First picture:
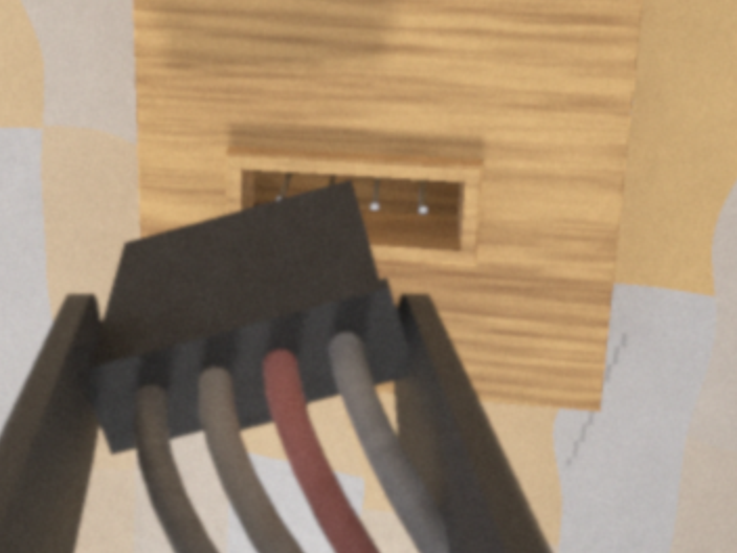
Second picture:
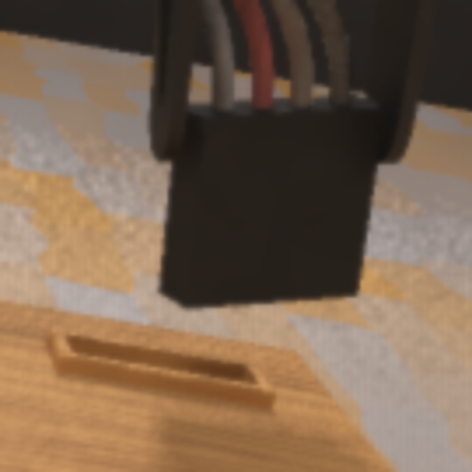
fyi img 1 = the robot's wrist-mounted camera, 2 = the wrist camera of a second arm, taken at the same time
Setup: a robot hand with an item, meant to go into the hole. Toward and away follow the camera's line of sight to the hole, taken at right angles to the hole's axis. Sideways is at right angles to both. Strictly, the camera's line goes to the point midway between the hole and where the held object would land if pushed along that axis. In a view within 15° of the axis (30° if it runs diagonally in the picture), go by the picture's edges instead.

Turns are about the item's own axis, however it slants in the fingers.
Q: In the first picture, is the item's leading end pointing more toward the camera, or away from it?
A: away

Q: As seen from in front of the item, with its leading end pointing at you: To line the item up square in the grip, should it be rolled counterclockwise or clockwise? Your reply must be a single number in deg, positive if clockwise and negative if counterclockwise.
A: -17

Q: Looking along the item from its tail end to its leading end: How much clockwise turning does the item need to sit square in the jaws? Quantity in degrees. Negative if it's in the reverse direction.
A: +17

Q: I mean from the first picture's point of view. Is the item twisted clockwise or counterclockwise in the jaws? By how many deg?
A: counterclockwise, 17°
